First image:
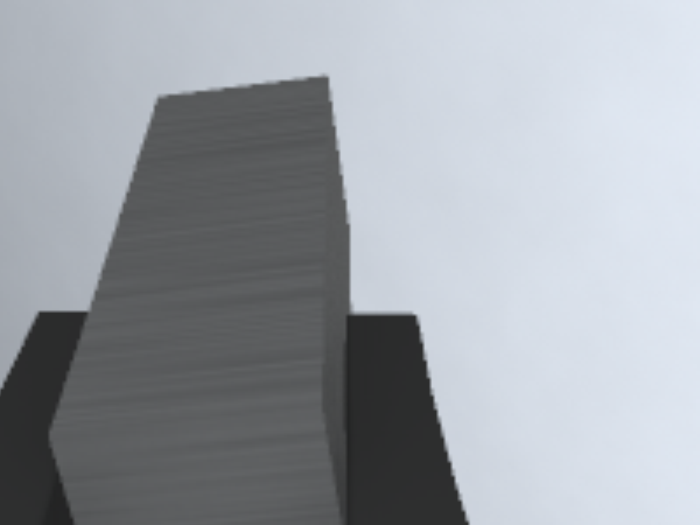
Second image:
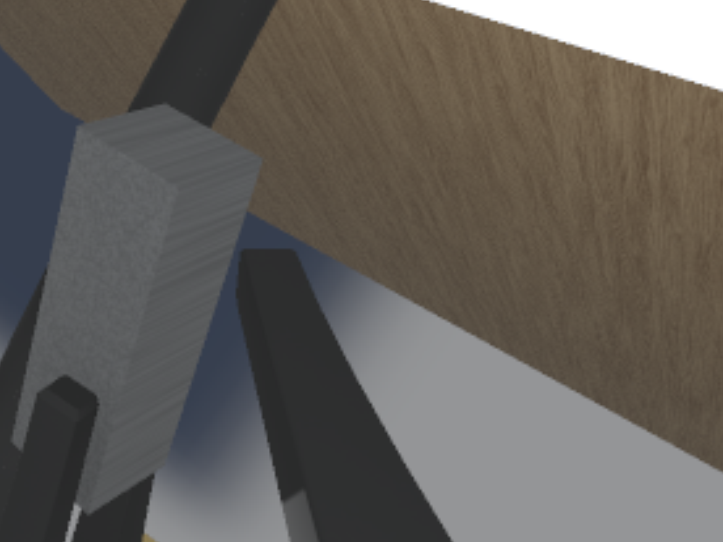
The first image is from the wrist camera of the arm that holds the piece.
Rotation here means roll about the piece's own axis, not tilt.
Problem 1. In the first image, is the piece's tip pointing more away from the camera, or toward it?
away
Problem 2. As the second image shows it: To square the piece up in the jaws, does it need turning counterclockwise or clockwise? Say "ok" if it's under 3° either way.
counterclockwise
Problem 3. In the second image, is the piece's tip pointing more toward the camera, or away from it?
toward
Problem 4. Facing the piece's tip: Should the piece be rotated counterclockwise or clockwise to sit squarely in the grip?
counterclockwise
